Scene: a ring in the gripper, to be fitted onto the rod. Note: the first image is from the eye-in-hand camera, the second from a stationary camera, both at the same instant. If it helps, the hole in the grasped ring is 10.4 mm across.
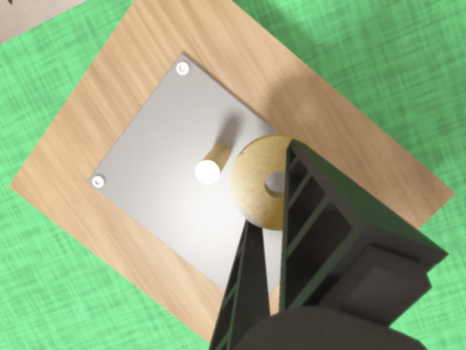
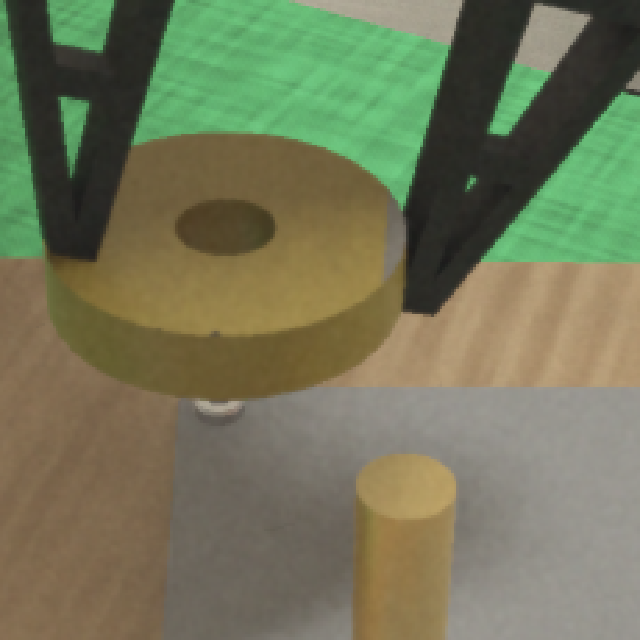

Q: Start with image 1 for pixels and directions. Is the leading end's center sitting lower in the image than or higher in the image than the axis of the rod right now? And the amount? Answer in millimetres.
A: Lower, 1 mm
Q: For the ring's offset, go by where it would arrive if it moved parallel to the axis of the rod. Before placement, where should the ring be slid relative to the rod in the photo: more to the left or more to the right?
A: It should be slid more to the left.
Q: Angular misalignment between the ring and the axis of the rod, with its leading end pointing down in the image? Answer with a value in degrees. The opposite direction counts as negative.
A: 0
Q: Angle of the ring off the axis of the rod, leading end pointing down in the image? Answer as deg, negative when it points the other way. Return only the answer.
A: 0
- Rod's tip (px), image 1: (207, 172)
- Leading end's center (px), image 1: (278, 179)
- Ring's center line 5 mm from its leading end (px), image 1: (278, 182)
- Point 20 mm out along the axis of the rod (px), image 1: (198, 184)
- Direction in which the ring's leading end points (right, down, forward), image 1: [0.10, -0.24, 0.96]
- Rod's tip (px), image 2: (406, 485)
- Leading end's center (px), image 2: (226, 291)
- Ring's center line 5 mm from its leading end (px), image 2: (226, 252)
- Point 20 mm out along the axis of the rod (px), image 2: (413, 324)
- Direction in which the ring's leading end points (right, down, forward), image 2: [-0.06, 0.80, 0.60]
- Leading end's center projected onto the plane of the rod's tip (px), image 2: (227, 341)
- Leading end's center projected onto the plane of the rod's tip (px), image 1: (278, 175)
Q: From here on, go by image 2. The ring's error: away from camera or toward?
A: Away from the camera.
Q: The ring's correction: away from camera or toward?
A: Toward the camera.
